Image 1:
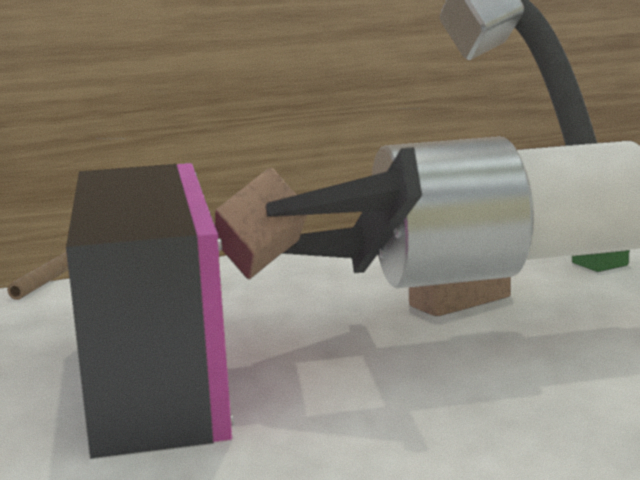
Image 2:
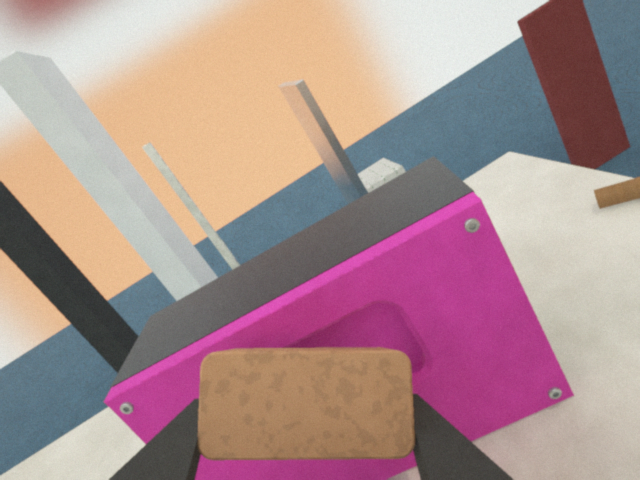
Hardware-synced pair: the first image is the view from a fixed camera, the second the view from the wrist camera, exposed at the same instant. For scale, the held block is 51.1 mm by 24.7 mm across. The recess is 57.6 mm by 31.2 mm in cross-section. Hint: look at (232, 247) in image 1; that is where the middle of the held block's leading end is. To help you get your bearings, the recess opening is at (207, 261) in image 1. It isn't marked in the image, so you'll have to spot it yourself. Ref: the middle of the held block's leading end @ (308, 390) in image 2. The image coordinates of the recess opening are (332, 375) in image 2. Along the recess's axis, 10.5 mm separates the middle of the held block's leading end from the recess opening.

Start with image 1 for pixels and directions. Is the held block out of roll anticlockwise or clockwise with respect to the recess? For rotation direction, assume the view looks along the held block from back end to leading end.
Clockwise

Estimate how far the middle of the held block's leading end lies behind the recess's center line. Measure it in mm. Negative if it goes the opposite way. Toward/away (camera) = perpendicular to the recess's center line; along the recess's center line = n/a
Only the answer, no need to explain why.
-6.8

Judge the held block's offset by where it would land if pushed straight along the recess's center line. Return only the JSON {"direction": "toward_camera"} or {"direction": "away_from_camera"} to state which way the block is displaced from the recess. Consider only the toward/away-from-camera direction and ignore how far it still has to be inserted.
{"direction": "toward_camera"}

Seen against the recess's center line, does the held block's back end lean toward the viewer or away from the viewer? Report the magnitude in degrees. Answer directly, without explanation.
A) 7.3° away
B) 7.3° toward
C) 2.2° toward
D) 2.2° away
A

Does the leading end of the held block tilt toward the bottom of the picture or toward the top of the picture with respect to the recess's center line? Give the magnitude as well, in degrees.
Down, 33.0°

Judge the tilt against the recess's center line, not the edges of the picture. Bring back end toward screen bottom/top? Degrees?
Toward screen bottom, 33.0°

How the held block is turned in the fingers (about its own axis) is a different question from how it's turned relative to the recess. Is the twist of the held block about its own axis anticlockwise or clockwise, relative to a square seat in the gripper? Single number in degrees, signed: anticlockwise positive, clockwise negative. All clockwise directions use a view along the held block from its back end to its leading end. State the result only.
-0.5
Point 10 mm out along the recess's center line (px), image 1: (231, 259)
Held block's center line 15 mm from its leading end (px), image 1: (259, 225)
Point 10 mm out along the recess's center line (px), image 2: (334, 397)
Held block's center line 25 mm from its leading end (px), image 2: (306, 401)
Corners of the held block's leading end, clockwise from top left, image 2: (226, 350), (391, 349), (394, 431), (224, 432)
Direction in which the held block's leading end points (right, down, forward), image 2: [0.00, 0.20, 0.98]
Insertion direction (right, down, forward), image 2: [-0.03, -0.38, 0.92]
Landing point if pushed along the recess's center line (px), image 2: (308, 368)
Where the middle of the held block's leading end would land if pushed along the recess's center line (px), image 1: (207, 249)

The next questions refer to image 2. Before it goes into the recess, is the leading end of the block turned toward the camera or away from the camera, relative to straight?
away
